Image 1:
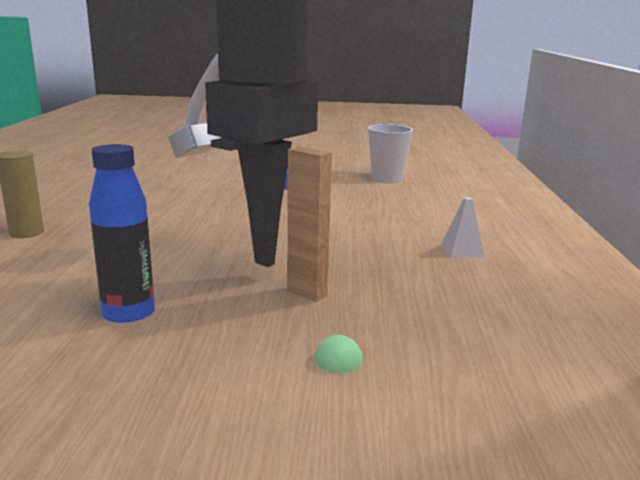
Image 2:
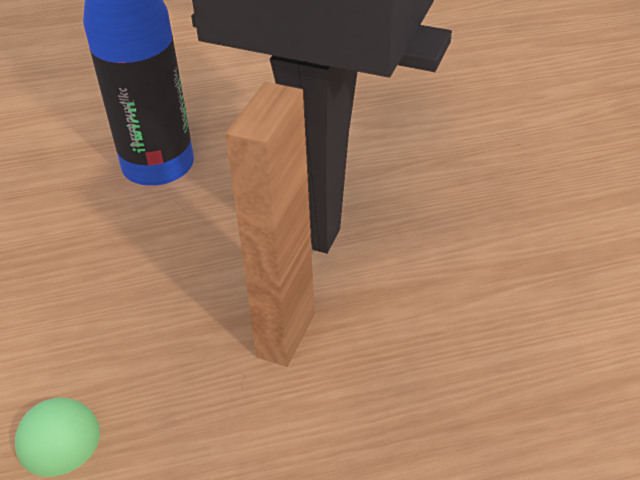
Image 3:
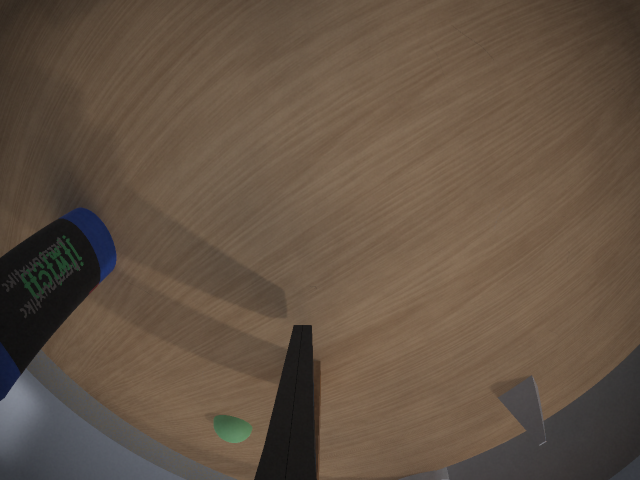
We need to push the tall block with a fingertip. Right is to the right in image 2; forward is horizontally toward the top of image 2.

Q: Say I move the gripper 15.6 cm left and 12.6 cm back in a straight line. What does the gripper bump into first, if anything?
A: The tall block
